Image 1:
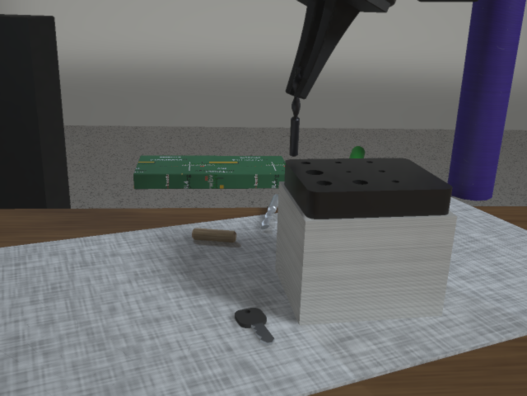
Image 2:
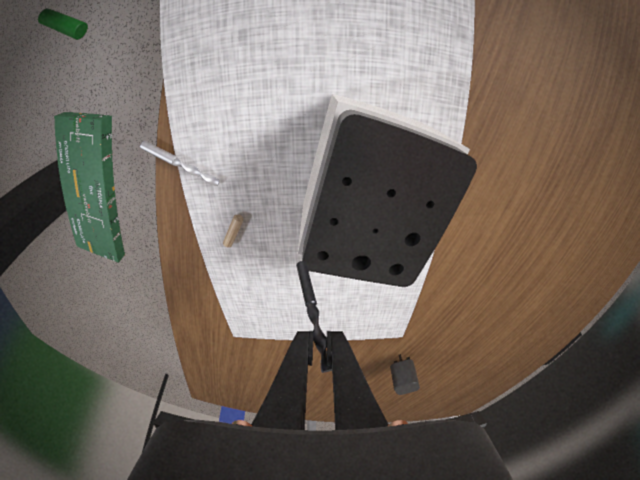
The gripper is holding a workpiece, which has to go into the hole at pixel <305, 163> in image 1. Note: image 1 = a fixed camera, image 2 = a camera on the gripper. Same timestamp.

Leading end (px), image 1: [293, 155]
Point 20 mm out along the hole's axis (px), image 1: [307, 134]
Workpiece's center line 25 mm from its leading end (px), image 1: [295, 122]
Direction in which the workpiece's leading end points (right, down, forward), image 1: [-0.01, 0.83, 0.55]
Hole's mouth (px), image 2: [322, 255]
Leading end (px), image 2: [301, 263]
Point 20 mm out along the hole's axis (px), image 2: [323, 280]
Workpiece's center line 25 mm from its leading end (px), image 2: [310, 299]
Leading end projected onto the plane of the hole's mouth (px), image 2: [301, 260]
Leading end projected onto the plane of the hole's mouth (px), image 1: [293, 159]

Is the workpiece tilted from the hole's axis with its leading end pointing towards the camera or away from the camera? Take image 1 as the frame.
Away

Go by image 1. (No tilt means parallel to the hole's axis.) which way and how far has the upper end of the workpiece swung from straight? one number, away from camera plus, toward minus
-15°

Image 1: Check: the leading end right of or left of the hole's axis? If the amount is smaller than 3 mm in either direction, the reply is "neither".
Left

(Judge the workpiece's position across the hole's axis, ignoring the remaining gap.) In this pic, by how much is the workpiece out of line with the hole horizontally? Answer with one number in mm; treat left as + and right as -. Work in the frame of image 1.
+9 mm

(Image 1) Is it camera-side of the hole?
No.

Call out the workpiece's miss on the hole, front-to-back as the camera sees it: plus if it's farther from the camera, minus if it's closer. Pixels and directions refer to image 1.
+9 mm

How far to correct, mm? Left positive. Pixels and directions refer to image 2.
-12 mm

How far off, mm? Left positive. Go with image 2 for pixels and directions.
12 mm
